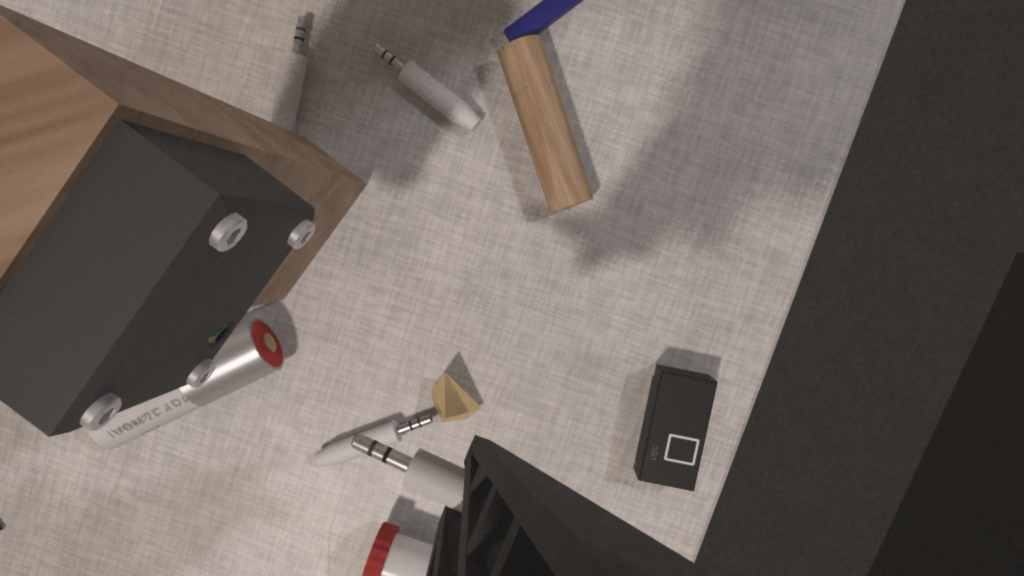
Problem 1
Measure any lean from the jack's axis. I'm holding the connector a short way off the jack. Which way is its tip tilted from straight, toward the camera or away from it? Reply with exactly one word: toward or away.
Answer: away
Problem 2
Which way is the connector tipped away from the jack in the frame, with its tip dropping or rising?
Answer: dropping
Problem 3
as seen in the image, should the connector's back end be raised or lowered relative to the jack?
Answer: it should be lowered.
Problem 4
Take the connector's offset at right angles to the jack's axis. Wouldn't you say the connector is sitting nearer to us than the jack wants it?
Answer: Yes
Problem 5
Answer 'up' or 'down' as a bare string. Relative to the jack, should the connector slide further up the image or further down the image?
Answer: up
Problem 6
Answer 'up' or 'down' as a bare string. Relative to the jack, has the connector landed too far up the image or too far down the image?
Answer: down
